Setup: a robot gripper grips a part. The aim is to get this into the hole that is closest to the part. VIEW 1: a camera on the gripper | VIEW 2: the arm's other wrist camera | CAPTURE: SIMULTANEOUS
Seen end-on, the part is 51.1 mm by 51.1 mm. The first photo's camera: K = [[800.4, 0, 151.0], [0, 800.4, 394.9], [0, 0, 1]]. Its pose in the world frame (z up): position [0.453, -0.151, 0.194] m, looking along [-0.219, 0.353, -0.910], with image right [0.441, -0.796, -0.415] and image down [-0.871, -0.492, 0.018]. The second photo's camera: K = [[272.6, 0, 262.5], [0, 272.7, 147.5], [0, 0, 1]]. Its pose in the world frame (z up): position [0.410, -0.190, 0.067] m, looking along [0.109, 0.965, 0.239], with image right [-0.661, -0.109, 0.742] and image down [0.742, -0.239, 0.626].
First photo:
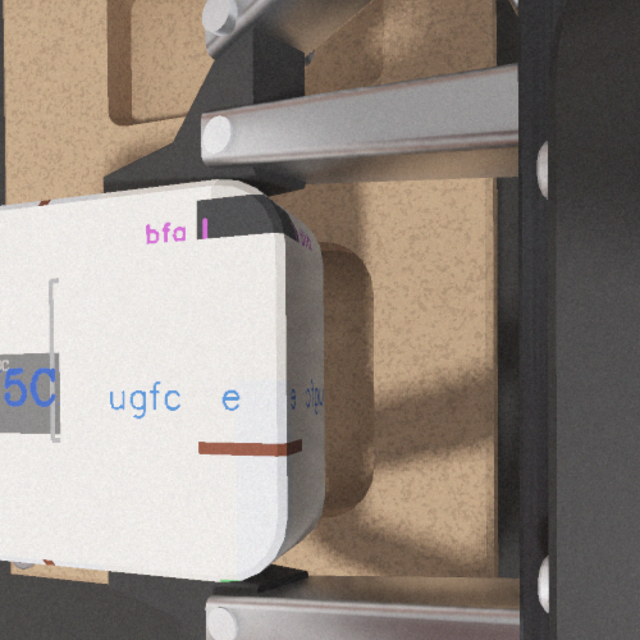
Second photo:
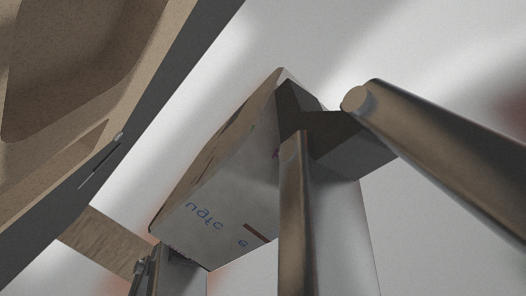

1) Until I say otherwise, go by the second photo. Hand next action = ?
It's lined up and straight, so guide it straight in.
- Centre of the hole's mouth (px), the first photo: (238, 381)
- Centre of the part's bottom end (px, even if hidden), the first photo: (166, 382)
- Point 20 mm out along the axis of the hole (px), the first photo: (204, 381)
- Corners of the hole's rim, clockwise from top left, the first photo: (118, 258), (373, 236), (374, 521), (121, 506)
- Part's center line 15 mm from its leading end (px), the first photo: (125, 382)
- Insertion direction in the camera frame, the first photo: [0.42, -0.02, 0.91]
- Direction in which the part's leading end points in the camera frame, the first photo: [0.42, -0.02, 0.91]
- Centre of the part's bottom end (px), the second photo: (216, 143)
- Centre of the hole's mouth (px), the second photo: (102, 47)
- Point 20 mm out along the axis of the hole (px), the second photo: (162, 95)
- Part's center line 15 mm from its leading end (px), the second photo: (252, 172)
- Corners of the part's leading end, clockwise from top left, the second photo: (283, 60), (237, 145), (140, 235), (207, 141)
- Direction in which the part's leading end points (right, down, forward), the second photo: [-0.74, -0.63, -0.24]
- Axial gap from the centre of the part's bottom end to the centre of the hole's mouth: 41.1 mm
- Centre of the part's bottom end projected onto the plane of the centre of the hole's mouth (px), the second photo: (98, 48)
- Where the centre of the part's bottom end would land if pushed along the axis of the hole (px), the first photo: (245, 381)
